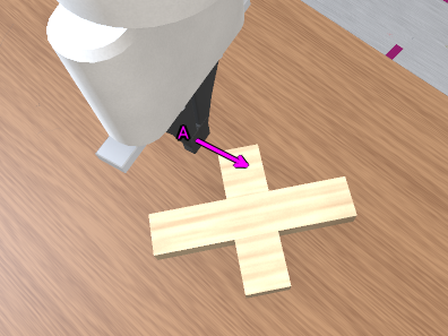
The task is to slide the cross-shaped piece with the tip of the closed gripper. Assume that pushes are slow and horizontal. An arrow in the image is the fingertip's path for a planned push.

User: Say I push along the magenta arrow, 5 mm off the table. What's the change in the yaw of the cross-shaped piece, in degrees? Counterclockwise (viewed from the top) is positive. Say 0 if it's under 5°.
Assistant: -15
